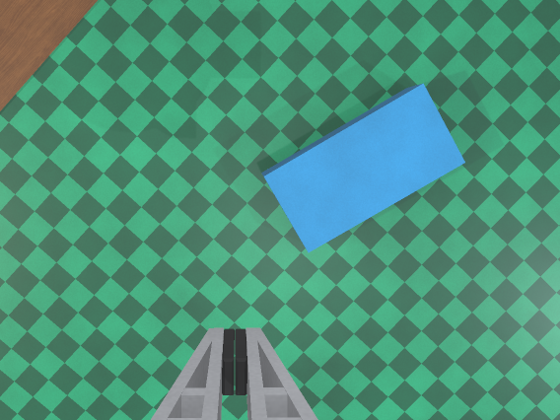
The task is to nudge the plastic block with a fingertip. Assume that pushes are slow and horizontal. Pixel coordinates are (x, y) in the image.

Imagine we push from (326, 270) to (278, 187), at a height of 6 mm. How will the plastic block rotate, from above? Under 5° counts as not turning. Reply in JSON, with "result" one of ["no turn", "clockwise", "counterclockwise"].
{"result": "clockwise"}

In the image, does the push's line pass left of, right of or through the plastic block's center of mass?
Left of it

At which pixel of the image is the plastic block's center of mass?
(359, 167)

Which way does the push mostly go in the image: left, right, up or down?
up
